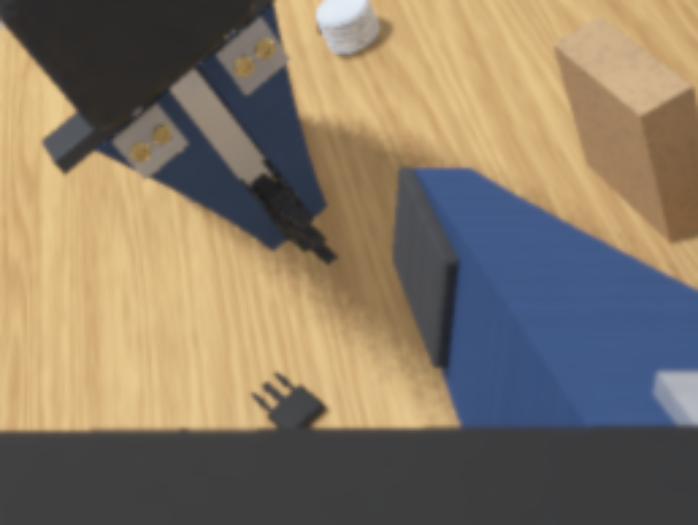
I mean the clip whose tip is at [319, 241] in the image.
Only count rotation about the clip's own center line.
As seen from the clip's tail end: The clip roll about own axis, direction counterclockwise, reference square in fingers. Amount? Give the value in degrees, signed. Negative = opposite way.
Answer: +3
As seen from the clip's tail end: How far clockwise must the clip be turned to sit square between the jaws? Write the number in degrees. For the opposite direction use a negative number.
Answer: +3
